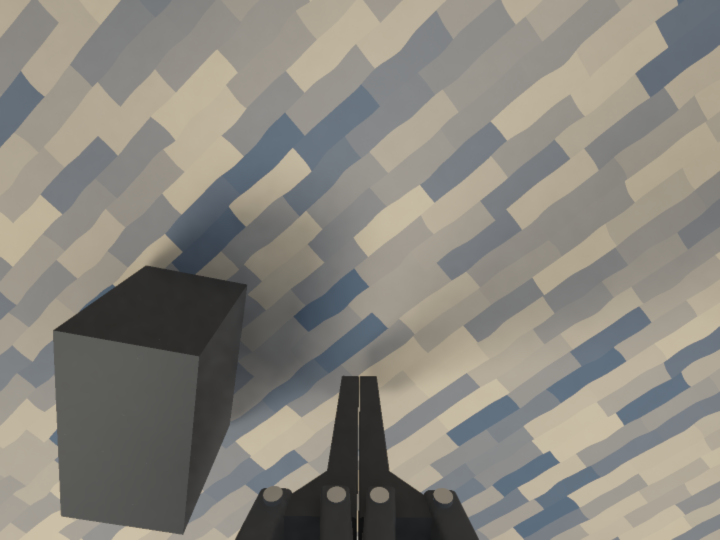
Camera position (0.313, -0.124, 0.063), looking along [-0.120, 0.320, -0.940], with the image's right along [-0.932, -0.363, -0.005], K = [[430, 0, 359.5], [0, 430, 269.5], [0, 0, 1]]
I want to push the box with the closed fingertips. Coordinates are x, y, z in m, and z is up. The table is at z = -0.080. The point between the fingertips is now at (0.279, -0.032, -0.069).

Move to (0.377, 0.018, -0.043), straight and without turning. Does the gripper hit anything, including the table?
Yes

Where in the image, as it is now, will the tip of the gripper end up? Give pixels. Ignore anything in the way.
(15, 476)

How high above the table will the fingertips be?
0.037 m

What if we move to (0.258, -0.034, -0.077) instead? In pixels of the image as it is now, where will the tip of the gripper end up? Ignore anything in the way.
(412, 399)

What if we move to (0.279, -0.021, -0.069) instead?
(348, 421)
